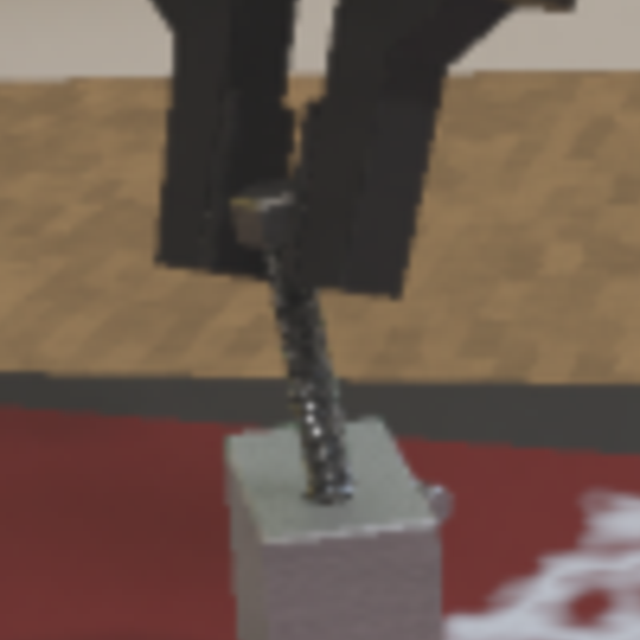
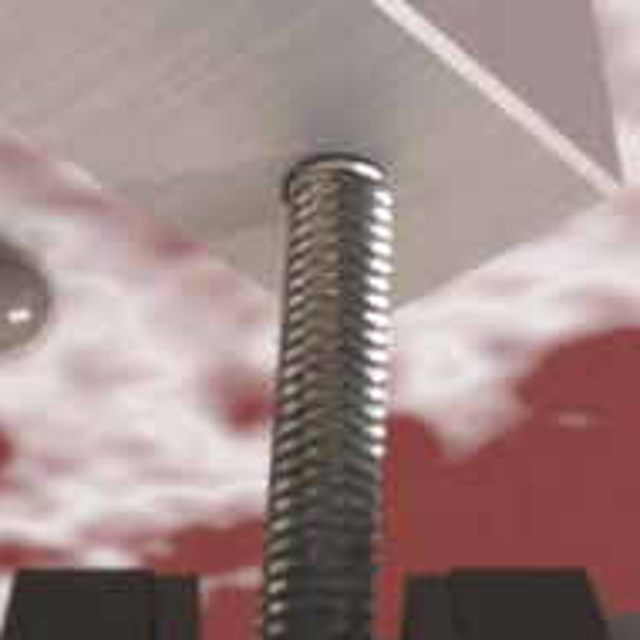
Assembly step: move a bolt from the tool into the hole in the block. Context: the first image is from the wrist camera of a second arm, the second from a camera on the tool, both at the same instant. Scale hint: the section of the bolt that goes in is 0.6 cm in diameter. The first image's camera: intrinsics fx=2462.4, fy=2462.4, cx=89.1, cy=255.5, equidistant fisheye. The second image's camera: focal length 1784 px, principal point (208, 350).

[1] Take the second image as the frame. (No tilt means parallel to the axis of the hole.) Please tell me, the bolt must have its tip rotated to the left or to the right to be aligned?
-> To the left.
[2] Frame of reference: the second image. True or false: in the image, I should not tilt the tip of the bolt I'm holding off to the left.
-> False
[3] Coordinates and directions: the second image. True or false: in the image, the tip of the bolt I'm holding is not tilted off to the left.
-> True
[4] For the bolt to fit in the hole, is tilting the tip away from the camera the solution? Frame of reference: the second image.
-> Yes
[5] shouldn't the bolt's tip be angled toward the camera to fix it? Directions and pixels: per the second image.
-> no
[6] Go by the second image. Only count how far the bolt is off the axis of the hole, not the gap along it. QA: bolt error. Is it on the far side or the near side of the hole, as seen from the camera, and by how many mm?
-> Near side, 0.6 mm
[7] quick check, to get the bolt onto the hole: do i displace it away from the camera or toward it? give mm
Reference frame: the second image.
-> away from the camera, 0.6 mm
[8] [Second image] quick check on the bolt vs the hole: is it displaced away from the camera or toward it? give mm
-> toward the camera, 0.6 mm
